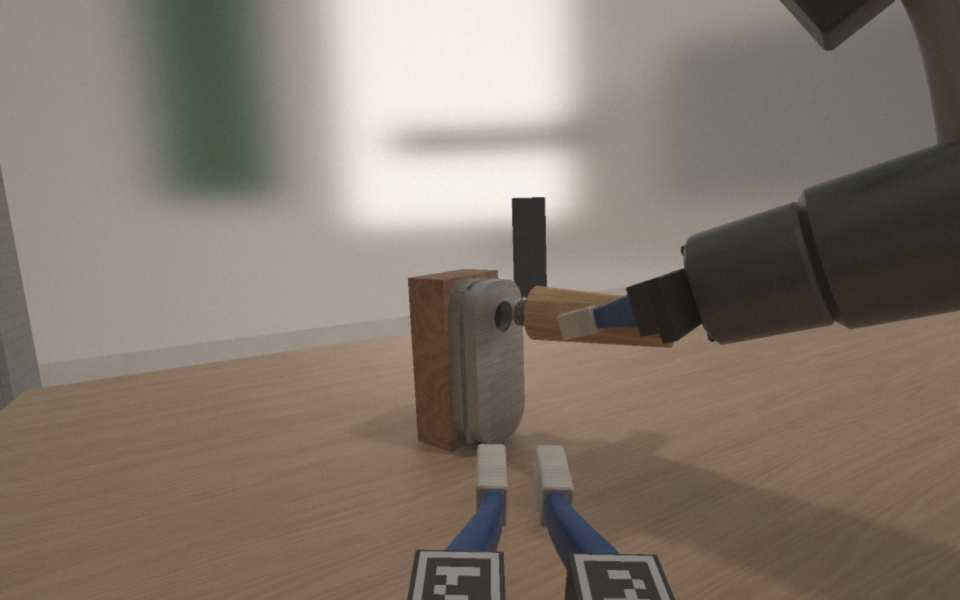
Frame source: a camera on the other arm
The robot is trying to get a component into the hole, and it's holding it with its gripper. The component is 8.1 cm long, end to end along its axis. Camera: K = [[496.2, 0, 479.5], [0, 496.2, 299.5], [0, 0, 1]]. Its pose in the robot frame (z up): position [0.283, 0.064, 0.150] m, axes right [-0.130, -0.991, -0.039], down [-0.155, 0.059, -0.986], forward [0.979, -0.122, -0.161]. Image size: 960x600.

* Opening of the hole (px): [503, 316]
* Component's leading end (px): [518, 311]
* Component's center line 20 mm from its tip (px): [551, 314]
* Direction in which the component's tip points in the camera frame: [-0.84, -0.07, 0.54]
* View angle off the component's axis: 61.9 degrees
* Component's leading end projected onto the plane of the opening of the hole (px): [508, 310]

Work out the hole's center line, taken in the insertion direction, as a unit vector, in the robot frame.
[0.71, 0.70, 0.00]

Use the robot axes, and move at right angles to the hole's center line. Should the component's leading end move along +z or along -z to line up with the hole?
-z

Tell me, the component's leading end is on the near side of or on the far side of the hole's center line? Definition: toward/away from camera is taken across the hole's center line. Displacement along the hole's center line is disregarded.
Far side

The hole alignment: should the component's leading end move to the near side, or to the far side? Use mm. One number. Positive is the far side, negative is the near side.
-4.1

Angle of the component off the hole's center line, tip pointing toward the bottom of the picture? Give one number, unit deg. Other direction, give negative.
+0.6

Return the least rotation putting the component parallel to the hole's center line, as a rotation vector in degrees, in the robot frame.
[0, 0, -5]

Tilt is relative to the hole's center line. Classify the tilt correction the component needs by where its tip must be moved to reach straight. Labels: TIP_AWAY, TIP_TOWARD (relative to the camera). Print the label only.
TIP_AWAY

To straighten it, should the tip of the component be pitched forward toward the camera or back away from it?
The tip should be pitched back away from the camera.

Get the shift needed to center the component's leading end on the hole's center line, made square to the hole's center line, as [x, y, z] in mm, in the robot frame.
[-3.4, 3.5, -2.6]
